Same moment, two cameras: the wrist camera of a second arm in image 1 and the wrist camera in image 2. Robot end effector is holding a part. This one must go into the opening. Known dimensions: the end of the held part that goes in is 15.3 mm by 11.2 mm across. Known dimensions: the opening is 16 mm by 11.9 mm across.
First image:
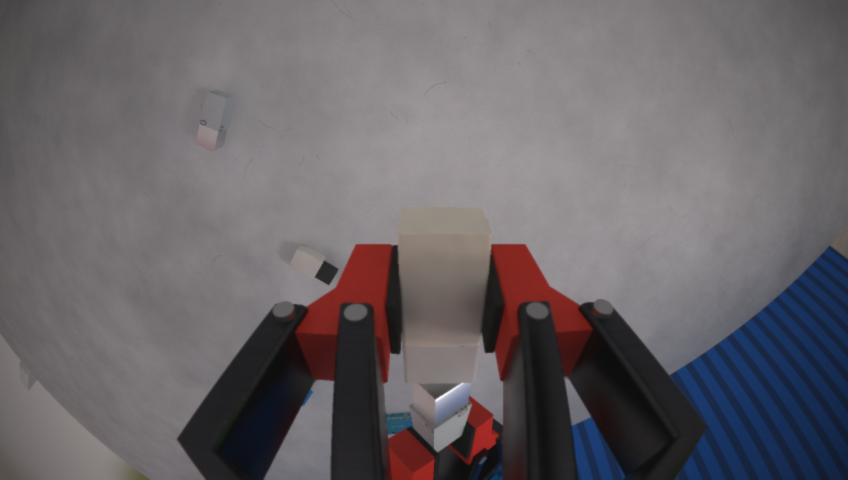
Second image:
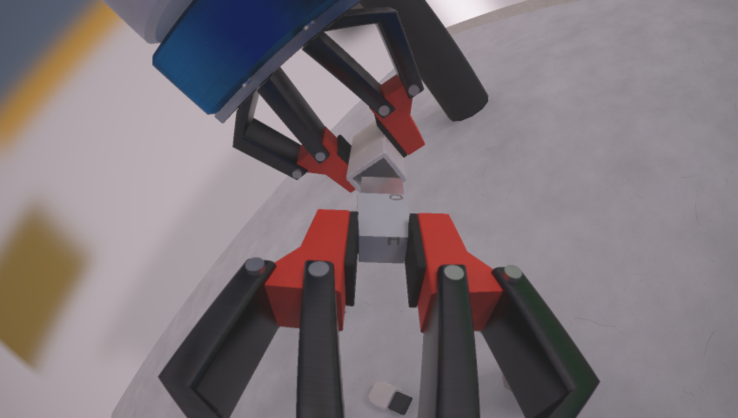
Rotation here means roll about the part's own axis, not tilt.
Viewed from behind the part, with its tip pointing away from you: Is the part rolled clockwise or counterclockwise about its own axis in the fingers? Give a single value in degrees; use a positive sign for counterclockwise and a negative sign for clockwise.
0
